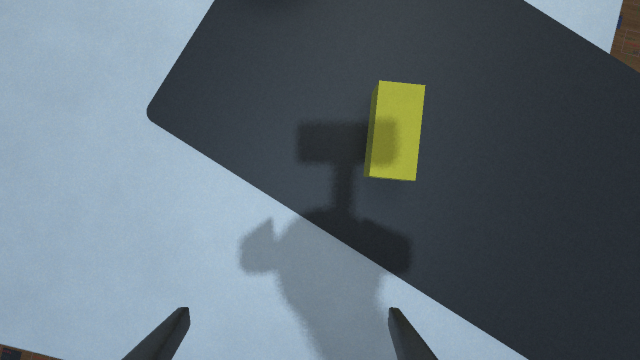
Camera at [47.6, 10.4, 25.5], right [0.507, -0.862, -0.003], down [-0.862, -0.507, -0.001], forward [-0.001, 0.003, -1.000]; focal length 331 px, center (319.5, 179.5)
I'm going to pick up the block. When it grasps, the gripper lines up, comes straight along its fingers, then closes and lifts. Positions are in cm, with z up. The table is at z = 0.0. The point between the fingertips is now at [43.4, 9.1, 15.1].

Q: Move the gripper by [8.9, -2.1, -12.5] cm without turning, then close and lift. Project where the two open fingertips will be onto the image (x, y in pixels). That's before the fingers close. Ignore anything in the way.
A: [353, 145] and [443, 145]

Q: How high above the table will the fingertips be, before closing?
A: 2.6 cm

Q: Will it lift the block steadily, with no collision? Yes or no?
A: Yes
